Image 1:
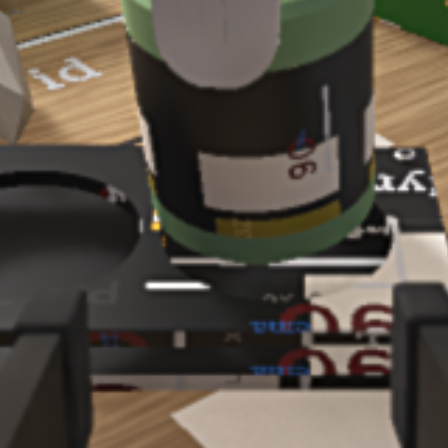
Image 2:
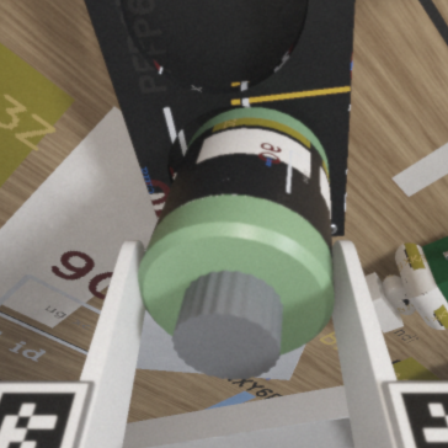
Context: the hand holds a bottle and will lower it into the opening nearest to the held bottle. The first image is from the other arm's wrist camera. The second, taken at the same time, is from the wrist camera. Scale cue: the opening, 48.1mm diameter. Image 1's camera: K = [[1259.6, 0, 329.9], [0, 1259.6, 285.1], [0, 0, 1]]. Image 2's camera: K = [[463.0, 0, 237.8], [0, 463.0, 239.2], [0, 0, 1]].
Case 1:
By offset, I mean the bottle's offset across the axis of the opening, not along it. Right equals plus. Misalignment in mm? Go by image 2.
5.3 mm

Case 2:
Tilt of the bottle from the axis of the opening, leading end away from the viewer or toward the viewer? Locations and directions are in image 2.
Away

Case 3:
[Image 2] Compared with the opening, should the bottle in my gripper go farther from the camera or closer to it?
It should go farther from the camera.

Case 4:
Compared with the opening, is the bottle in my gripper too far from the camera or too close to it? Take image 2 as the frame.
It's too close to the camera.

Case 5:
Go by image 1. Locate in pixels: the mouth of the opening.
x=277, y=231

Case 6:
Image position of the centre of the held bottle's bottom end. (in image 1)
x=264, y=197

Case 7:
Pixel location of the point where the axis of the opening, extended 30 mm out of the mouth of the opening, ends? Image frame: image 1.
x=280, y=102

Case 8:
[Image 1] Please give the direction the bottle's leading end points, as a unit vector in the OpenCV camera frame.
[0.03, 0.73, 0.68]

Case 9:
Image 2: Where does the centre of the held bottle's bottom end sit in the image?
x=255, y=172

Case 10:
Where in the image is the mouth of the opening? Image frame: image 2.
x=239, y=171

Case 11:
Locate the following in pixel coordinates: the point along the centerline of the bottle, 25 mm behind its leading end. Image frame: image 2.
x=247, y=220

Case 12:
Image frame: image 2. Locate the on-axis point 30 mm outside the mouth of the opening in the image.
x=239, y=233

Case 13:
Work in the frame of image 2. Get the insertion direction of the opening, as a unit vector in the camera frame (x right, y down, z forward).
[0.00, -0.70, 0.71]

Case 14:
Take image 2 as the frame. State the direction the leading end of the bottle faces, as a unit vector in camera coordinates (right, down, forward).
[0.12, -0.65, 0.75]

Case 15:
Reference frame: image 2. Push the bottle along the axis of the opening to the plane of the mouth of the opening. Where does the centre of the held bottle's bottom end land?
x=255, y=163

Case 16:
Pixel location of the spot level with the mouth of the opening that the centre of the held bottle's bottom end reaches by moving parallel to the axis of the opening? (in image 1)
x=264, y=217

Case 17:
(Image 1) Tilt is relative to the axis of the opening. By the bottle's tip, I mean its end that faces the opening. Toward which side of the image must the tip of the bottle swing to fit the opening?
Left

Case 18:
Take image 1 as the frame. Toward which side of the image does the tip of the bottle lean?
Right

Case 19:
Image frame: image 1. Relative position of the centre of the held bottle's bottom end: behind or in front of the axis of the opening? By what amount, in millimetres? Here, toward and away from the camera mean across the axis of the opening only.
5.4 mm behind

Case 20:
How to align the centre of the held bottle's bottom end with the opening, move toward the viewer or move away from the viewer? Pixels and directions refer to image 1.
Toward
